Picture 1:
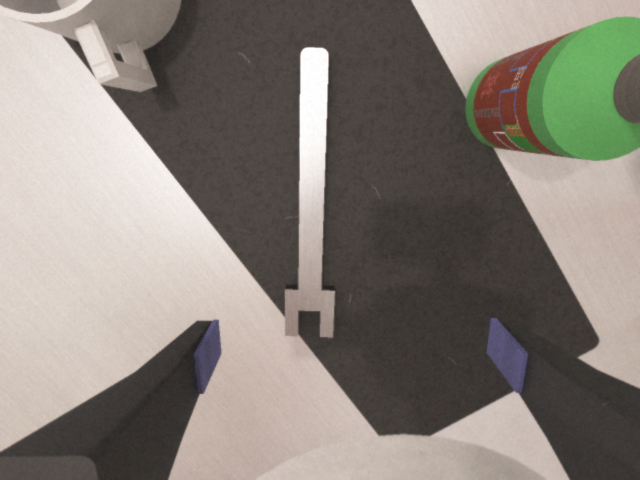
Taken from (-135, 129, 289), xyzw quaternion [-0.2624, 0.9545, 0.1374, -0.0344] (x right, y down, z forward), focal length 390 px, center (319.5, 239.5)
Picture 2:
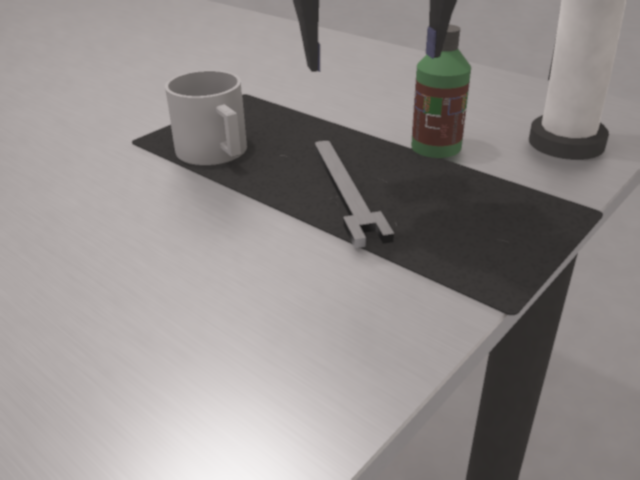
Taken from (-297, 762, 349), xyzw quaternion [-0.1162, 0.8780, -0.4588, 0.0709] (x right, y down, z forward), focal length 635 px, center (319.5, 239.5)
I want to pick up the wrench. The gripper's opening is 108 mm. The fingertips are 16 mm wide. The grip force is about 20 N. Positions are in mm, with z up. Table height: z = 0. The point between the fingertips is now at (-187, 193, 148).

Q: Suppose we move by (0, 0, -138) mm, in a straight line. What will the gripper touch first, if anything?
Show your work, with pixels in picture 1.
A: Path of the gripper's tip: (354, 335) to (339, 239)
Height above the table: 148 mm to 10 mm
Nothing is in the way.
Answer: Nothing

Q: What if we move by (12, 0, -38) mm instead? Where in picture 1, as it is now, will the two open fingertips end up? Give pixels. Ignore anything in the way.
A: (217, 285) and (437, 284)

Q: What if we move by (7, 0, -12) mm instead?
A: (212, 313) and (464, 312)

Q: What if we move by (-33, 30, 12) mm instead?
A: (253, 444) and (520, 444)

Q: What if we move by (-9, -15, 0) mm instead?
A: (257, 318) and (529, 316)

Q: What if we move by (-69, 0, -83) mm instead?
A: (350, 318) and (522, 317)

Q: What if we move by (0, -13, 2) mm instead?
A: (234, 312) and (510, 311)

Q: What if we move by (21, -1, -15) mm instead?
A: (186, 294) and (435, 292)

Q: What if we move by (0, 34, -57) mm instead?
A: (218, 330) and (409, 329)
